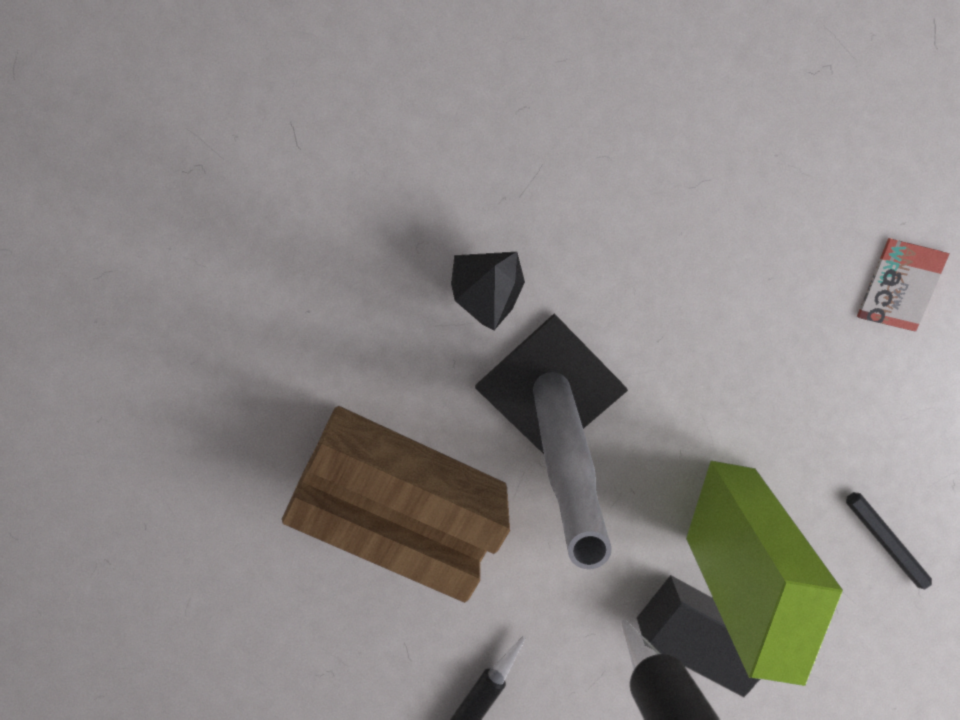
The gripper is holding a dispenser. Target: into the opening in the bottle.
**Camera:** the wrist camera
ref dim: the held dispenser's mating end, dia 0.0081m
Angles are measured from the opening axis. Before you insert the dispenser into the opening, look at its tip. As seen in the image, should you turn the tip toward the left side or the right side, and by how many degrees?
The right side, 8 degrees
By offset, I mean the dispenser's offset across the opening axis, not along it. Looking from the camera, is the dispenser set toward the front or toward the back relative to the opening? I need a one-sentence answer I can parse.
It is set toward the back.
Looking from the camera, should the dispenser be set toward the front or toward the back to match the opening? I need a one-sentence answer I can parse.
It should be set toward the front.
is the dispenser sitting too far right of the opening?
yes
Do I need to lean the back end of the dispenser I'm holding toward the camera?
No.
